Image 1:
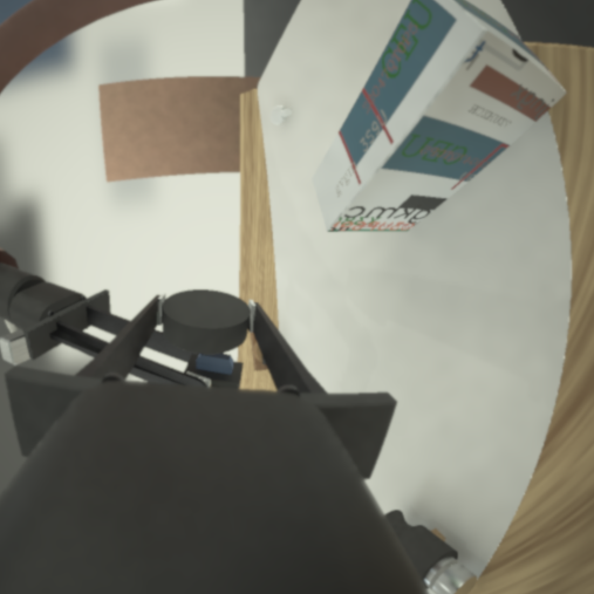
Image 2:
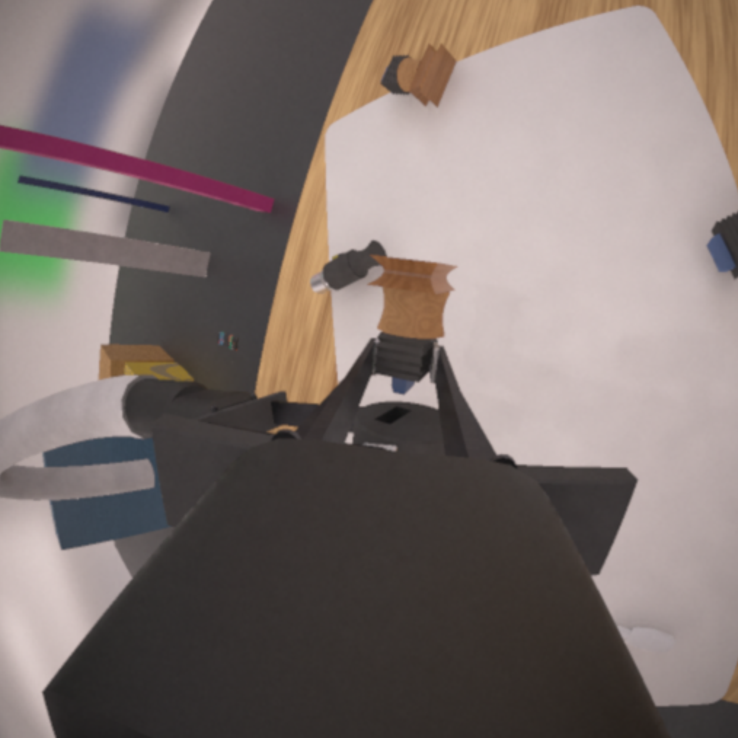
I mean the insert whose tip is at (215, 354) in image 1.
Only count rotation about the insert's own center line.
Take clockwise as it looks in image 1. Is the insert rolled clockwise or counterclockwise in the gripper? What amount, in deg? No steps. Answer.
Counterclockwise, 15°
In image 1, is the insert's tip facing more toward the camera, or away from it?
Toward
